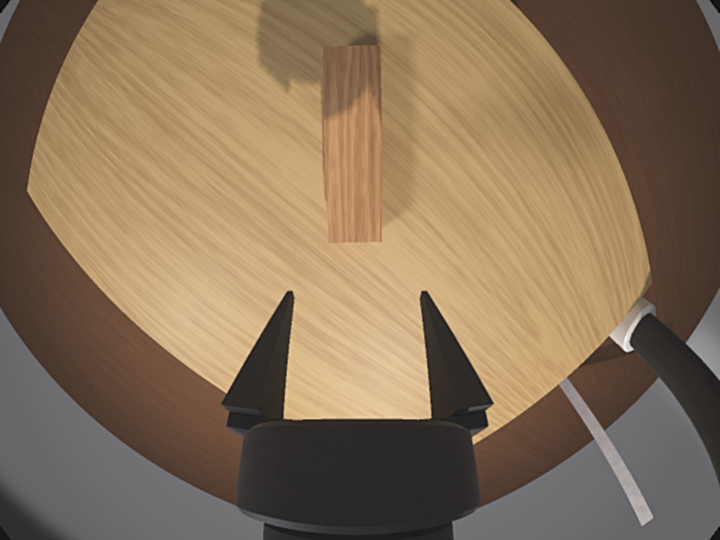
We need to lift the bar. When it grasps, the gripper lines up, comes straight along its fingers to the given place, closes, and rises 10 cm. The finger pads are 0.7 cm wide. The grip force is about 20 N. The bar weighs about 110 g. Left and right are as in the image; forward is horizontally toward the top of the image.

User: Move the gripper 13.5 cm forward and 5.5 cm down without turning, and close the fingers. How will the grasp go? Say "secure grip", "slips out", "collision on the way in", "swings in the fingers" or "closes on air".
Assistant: closes on air
